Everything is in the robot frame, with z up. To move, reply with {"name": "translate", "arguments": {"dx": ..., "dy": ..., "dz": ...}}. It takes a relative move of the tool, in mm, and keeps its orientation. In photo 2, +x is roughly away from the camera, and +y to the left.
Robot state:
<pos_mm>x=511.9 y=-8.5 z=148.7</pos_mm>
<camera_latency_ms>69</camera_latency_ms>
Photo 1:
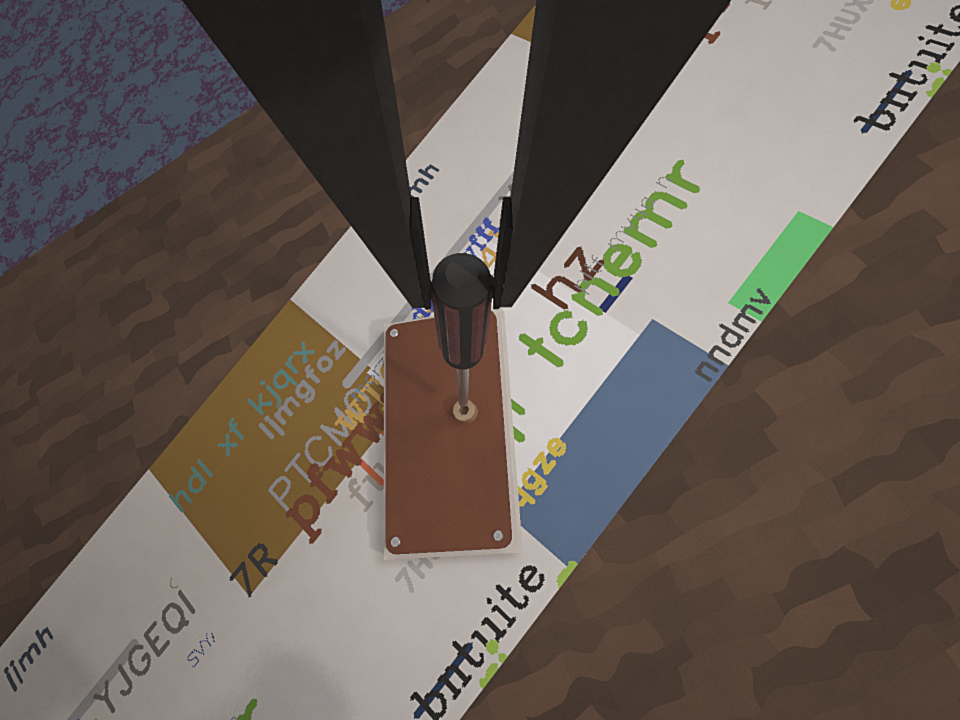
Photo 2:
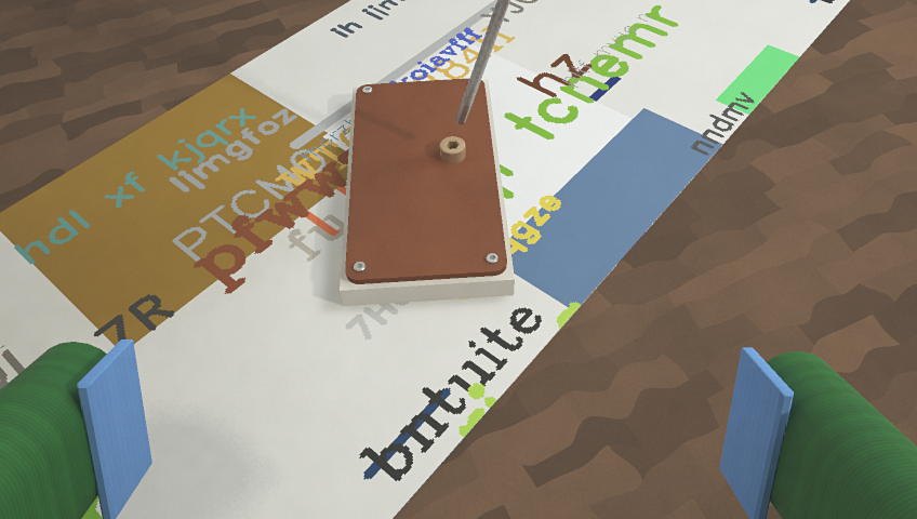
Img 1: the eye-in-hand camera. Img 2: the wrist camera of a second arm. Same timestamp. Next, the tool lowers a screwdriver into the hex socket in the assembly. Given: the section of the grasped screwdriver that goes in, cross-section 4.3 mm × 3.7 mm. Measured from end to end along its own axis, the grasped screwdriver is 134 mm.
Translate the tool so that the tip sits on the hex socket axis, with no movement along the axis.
{"name": "translate", "arguments": {"dx": -0.5, "dy": 3.5, "dz": 0.0}}
